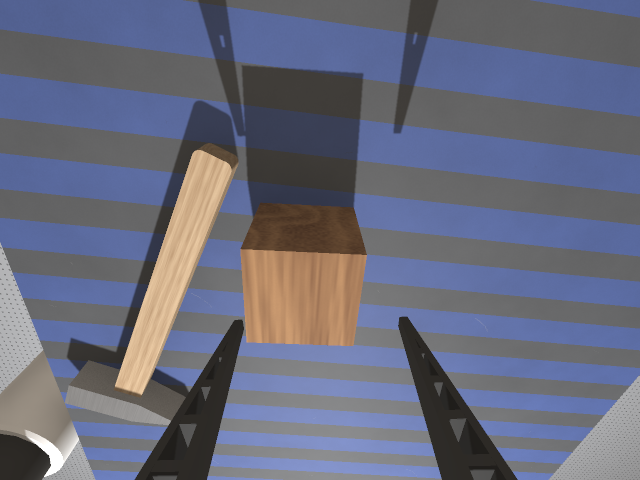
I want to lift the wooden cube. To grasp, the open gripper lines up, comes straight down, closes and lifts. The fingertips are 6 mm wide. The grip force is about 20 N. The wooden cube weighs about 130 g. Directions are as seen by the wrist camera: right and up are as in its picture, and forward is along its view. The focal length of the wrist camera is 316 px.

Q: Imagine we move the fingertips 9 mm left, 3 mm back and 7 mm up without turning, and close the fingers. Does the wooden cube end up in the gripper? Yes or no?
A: No

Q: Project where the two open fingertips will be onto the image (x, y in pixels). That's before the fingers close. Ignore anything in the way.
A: [223, 312] and [381, 309]

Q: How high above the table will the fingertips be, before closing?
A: 68 mm
